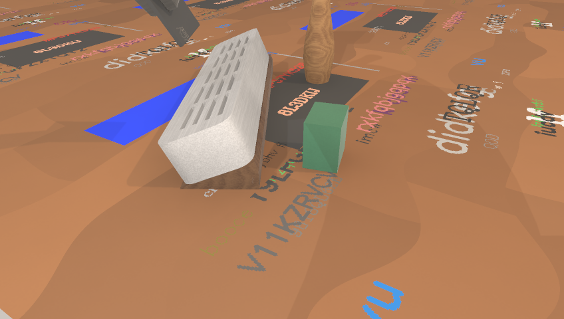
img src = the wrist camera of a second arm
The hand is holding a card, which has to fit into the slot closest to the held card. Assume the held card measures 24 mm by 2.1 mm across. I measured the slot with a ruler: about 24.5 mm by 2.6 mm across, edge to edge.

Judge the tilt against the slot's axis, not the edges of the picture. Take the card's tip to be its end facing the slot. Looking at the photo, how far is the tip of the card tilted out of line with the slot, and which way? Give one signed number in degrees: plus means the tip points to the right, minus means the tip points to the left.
7°
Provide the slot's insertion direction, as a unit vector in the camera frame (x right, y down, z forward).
[0.38, 0.78, 0.50]
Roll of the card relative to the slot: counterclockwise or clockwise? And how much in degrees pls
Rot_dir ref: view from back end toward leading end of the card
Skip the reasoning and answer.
13° clockwise
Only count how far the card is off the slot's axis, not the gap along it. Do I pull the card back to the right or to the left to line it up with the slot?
right
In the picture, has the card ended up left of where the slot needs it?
Yes
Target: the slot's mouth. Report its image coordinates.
[220, 85]
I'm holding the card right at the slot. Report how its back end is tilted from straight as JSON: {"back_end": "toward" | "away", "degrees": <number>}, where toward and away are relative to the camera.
{"back_end": "toward", "degrees": 3}
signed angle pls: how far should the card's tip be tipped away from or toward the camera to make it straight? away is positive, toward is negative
-3°
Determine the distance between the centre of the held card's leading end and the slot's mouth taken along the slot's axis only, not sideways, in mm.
30.0
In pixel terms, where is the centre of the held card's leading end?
[190, 35]
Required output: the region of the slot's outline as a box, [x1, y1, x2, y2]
[215, 77, 226, 95]
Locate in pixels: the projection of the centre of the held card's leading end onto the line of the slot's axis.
[193, 34]
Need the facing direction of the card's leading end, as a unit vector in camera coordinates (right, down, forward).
[0.48, 0.69, 0.55]
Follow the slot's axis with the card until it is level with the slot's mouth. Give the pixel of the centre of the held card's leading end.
[218, 87]
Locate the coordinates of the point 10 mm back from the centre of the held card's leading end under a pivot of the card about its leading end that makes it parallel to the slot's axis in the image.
[180, 16]
